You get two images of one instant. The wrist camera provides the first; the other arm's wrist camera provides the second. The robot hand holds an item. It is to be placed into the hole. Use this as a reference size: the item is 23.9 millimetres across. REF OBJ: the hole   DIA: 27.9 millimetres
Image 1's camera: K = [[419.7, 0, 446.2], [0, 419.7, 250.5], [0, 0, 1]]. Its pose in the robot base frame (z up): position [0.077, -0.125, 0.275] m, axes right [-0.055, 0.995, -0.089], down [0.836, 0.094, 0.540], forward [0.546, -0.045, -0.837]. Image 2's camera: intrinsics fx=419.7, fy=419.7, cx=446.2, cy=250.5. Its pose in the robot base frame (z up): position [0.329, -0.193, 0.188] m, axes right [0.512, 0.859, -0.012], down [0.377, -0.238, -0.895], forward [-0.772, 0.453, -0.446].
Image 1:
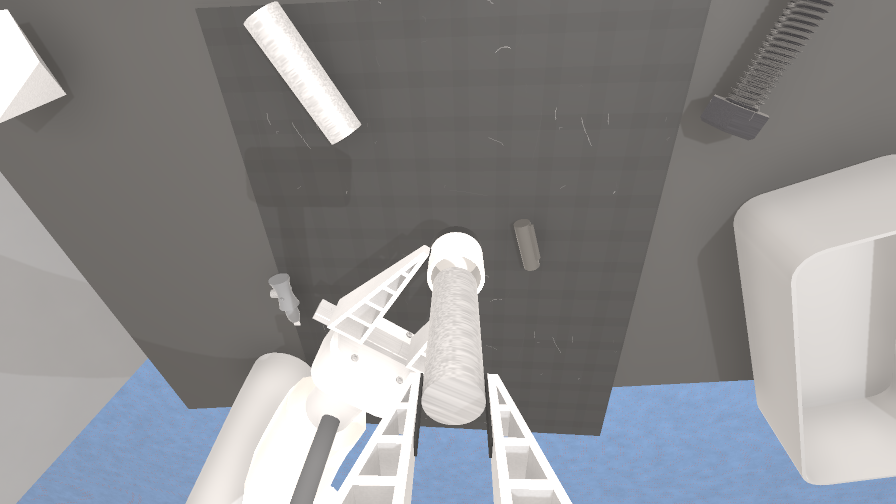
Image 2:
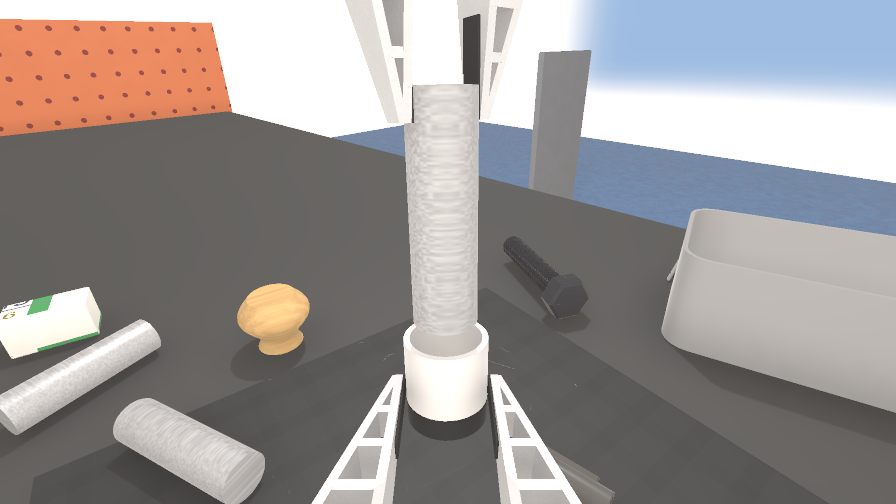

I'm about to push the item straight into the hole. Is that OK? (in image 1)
Yes. It's lined up and straight, so slide it straight in.
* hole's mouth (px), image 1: [456, 277]
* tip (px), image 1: [454, 286]
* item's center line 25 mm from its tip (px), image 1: [454, 313]
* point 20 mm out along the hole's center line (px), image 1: [455, 297]
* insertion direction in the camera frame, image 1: [0.02, -0.45, 0.89]
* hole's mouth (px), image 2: [445, 336]
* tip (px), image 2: [445, 319]
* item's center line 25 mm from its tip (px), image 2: [444, 256]
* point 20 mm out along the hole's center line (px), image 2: [445, 288]
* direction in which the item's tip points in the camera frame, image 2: [0.02, 0.94, 0.33]
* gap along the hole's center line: 8 mm
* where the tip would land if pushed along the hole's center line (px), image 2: [445, 337]
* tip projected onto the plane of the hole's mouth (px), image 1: [455, 278]
